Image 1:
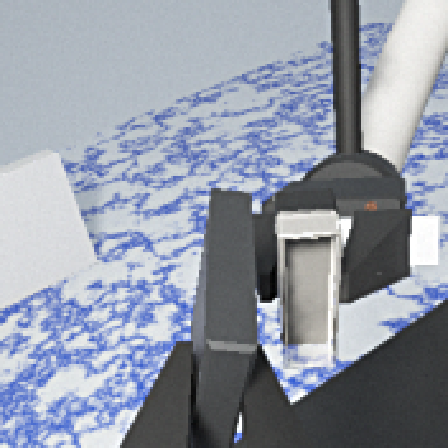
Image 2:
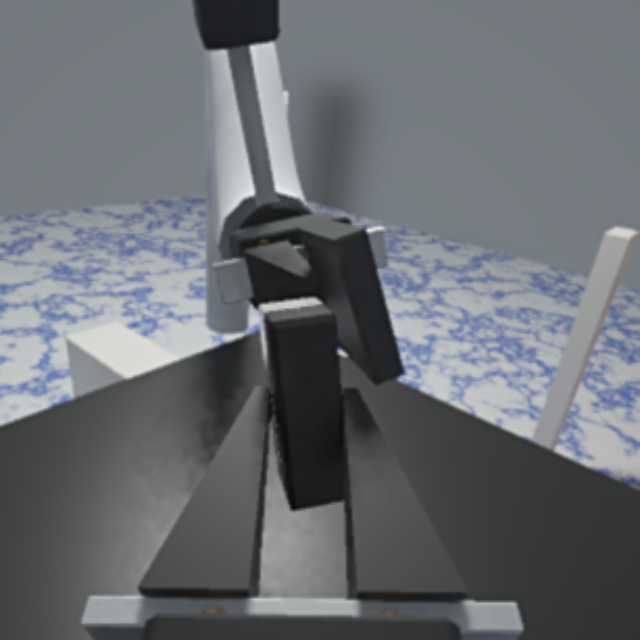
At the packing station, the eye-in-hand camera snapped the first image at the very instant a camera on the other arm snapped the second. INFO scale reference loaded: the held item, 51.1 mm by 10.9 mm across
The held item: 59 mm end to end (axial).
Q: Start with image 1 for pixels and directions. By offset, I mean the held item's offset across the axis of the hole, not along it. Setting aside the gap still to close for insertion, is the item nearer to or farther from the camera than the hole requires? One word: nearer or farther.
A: nearer

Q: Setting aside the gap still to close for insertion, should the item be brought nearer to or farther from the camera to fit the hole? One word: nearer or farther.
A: farther

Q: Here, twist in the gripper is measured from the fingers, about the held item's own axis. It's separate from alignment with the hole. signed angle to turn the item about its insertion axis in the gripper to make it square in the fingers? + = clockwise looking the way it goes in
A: -7°

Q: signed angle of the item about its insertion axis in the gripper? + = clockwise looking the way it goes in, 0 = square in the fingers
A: +7°

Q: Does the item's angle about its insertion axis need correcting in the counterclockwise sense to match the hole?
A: Yes.

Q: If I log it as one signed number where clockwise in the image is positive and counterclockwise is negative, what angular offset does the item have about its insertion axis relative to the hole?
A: 13°

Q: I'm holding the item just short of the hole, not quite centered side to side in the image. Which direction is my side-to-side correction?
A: Rightward.
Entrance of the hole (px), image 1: [310, 307]
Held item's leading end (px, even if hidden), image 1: [218, 260]
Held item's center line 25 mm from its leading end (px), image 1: [217, 319]
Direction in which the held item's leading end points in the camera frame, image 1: [0.01, -0.69, 0.73]
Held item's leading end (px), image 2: [373, 311]
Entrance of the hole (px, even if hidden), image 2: [296, 390]
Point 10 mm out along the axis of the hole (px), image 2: [291, 380]
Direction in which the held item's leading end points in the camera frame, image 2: [0.21, 0.30, -0.93]
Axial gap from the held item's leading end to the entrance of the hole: 0.5 mm
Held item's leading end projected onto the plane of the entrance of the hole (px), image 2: [373, 312]
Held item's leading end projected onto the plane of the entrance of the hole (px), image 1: [218, 259]
